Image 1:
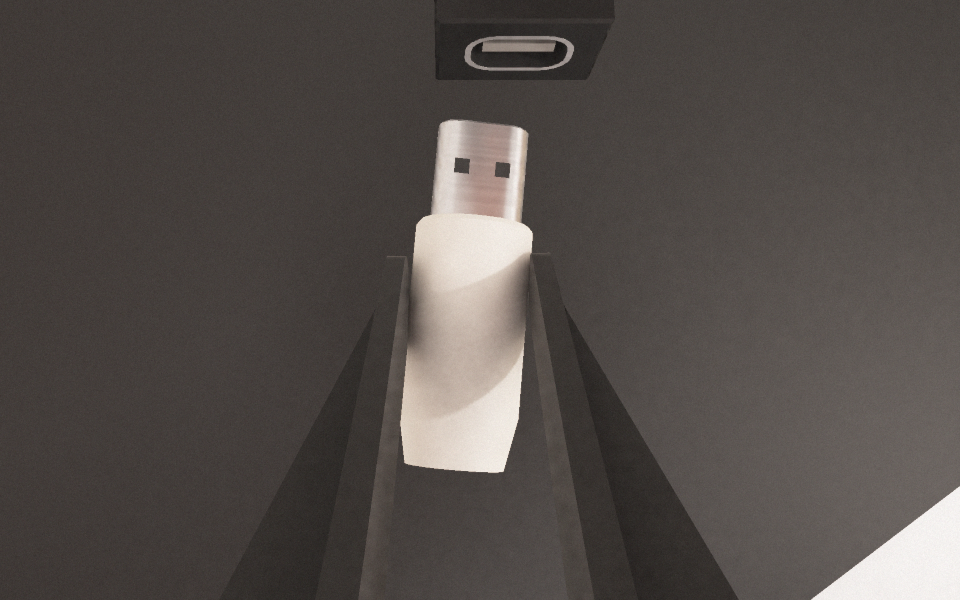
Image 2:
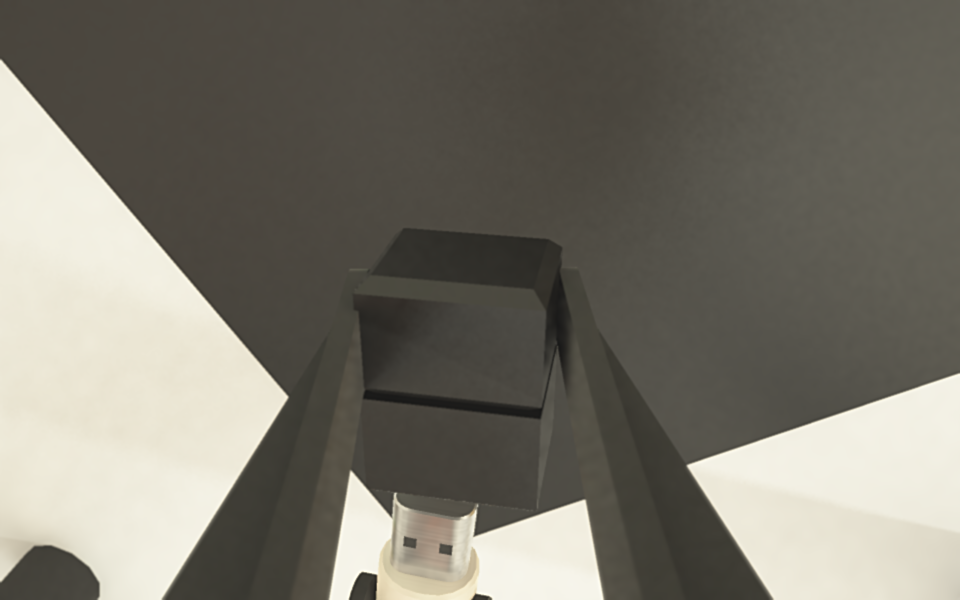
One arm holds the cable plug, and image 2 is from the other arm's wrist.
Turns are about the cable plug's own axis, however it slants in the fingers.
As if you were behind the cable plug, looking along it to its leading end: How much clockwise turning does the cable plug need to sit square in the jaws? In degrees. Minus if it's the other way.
-5
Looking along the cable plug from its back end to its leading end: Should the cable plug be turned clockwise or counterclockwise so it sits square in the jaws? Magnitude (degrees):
Counterclockwise, 5 degrees
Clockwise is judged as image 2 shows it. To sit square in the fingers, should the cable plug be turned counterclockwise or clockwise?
Clockwise
